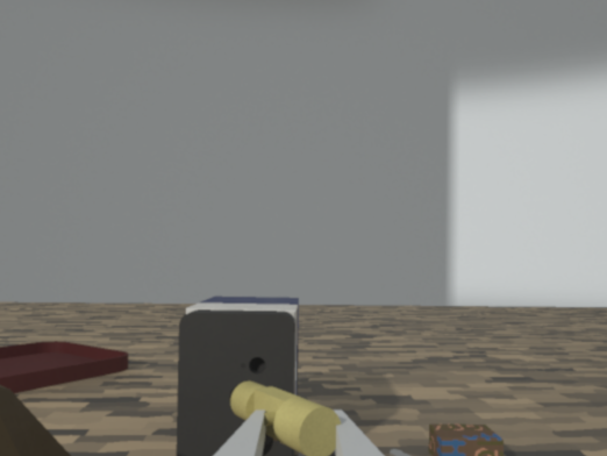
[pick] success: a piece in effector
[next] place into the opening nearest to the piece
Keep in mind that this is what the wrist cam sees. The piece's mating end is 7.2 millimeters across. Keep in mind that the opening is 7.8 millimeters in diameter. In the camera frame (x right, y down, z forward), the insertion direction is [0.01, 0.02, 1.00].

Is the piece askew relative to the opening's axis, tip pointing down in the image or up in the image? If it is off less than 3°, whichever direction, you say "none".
none

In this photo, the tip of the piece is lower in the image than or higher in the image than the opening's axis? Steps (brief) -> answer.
Tip at [238, 395], opening at [257, 365]
Gap along the axis ≈ 66.3 mm
Pushed straight in, it lands at [257, 358]
Its miss has a component of 7.3 px up in the image
Scale that way ≈ 2.2 px/mm
Offset = 7.3 / 2.2 = 3.3 mm
Final answer: higher

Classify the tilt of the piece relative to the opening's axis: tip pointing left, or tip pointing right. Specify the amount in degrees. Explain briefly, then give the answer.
Tip at [238, 395]
30 mm back along its center line: [284, 416]
If it were straight, that would be at [224, 424]
The difference has a component of 57.8 px right
At about 3.6 px/mm, that's 57.8 / 3.6 = 16.1 mm
Its rear end leans asin(16.1 / 30) = 32° that way, so its tip points left
Final answer: left, 32°
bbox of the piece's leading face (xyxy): [228, 384, 248, 406]
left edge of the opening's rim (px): [248, 365]
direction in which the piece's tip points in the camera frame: [-0.52, 0.04, 0.85]
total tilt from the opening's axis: 32°
